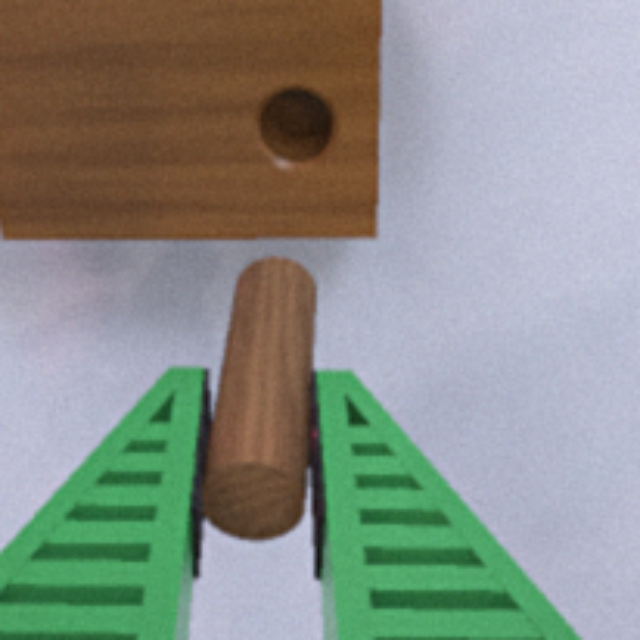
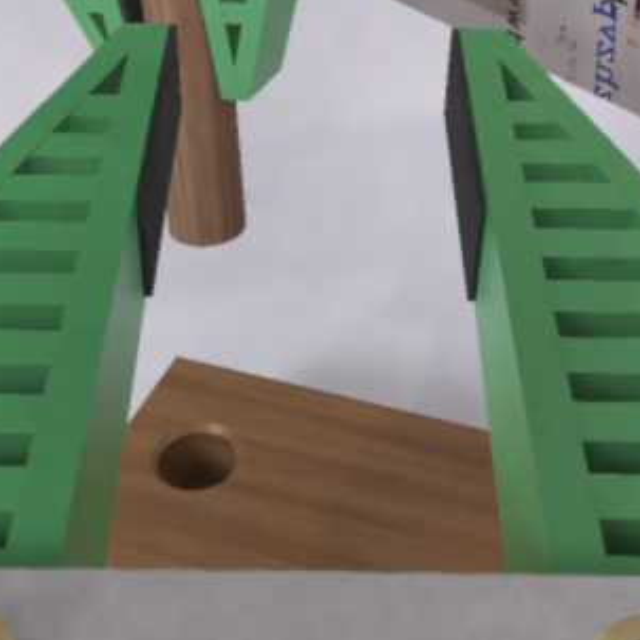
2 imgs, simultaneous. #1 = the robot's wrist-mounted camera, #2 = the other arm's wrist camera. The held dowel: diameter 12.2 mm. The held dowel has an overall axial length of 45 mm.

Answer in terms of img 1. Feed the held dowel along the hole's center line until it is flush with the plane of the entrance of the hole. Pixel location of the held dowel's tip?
(294, 188)

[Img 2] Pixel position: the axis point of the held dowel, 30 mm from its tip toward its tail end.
(190, 52)

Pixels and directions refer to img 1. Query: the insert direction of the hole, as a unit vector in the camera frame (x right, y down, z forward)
[0.09, -0.58, 0.81]

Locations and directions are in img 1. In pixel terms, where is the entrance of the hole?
(295, 128)

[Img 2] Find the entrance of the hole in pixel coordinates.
(196, 455)

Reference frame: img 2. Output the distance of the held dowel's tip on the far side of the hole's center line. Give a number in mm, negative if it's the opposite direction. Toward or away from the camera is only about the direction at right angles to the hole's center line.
9.1

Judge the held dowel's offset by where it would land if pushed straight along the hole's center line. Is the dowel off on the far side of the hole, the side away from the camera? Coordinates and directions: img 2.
Yes

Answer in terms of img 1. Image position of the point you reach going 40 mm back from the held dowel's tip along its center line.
(255, 475)

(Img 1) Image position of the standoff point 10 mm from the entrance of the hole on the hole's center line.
(291, 149)

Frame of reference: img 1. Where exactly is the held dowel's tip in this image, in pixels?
(275, 292)

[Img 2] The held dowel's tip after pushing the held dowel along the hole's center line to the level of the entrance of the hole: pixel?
(227, 411)

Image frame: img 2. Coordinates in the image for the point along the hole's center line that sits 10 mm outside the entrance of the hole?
(190, 410)

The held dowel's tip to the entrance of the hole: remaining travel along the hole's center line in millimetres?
39.2 mm

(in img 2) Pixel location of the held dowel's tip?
(207, 225)

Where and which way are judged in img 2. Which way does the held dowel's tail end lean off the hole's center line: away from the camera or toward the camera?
Away

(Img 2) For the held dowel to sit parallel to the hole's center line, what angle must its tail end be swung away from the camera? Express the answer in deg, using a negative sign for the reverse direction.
-3

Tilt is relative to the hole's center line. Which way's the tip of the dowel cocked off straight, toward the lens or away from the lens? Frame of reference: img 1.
Toward

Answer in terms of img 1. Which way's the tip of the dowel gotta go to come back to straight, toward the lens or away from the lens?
Away
